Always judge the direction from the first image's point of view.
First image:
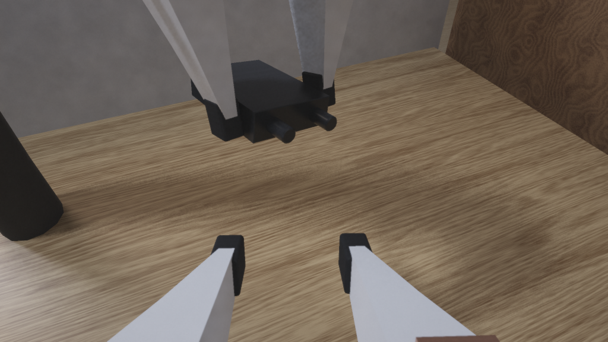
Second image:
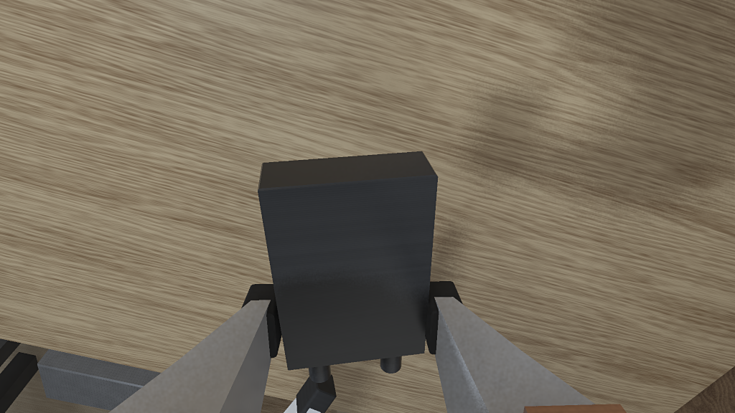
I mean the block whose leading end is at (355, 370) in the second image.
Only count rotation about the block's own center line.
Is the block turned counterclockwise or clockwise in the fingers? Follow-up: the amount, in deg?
Clockwise, 5.9 degrees
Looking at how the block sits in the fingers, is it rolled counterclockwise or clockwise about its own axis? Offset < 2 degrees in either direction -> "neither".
Clockwise
